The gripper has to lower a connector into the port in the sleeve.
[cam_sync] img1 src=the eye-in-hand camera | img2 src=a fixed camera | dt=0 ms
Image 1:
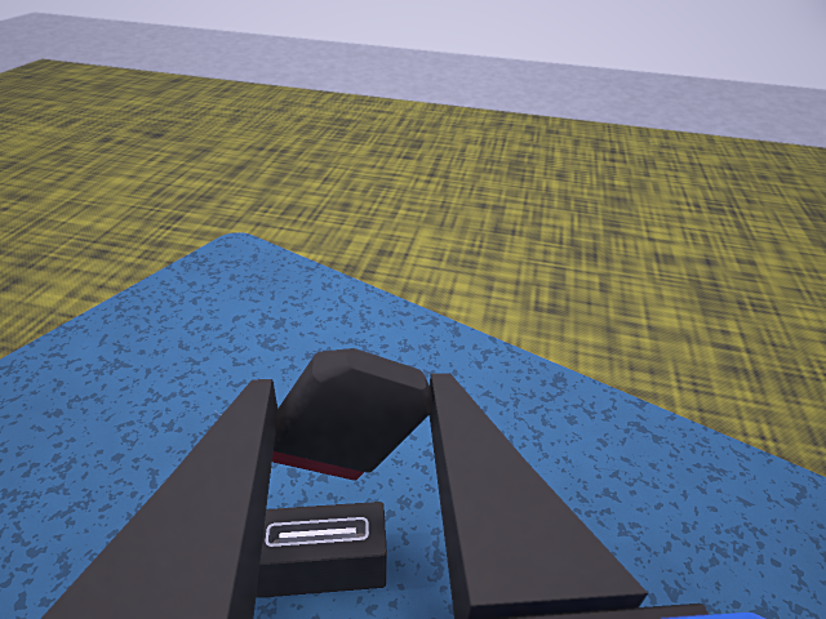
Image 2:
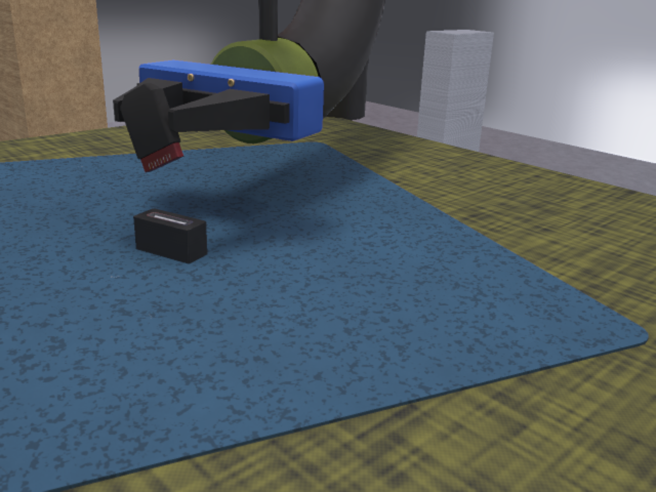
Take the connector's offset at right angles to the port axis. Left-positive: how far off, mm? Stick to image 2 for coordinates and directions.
1.2 mm
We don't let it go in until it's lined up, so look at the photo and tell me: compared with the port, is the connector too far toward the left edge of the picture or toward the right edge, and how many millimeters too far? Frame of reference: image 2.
Toward the left edge, 1.2 mm
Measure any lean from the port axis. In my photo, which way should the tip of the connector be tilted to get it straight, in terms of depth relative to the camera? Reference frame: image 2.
Away from the camera
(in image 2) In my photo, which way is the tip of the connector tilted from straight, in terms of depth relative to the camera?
Toward the camera
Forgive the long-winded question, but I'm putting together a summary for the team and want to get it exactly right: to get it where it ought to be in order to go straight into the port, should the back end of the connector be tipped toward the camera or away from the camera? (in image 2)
Toward
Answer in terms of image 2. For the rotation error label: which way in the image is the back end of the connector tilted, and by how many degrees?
Left, 16°
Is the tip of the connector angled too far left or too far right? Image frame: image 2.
Too far right
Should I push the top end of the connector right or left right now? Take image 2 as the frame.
Right
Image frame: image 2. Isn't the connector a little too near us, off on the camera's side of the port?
Yes
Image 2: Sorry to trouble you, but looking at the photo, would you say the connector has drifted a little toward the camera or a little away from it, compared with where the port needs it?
toward
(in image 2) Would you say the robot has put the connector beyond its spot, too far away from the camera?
No
